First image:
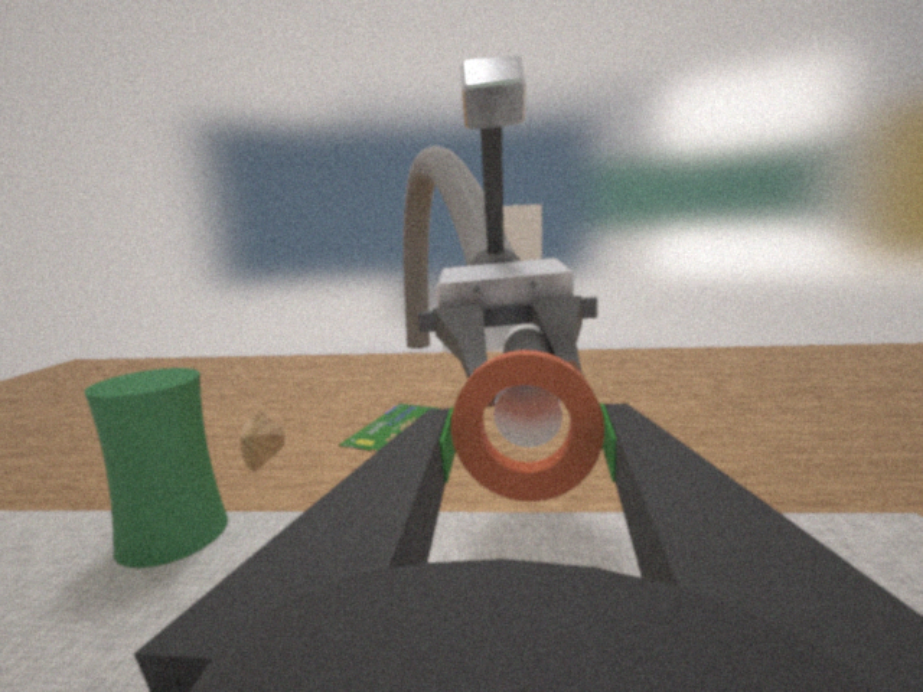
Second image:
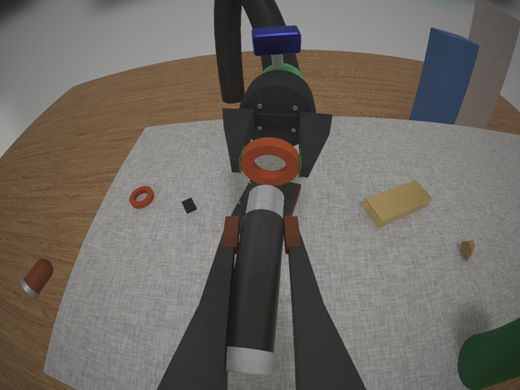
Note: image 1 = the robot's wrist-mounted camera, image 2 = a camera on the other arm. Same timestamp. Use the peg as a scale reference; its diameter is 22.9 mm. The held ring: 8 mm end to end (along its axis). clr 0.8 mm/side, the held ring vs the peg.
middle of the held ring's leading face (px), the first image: (526, 420)
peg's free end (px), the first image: (527, 415)
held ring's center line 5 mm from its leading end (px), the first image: (525, 426)
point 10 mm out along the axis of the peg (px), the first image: (528, 427)
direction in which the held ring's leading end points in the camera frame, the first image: [0.15, -0.11, 0.98]
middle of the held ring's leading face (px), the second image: (269, 167)
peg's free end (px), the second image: (266, 197)
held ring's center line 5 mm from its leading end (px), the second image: (270, 162)
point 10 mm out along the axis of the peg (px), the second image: (267, 186)
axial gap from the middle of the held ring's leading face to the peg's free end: 21.5 mm
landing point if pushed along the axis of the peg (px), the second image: (266, 190)
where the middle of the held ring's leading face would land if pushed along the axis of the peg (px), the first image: (525, 396)
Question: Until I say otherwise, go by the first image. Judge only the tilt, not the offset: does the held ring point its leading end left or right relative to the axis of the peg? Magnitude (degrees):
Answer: 0°
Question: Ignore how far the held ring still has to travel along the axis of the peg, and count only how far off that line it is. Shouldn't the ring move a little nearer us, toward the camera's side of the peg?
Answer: No
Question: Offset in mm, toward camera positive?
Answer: 6.6 mm
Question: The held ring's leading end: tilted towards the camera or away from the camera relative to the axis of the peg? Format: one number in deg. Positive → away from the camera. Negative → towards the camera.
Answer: +6
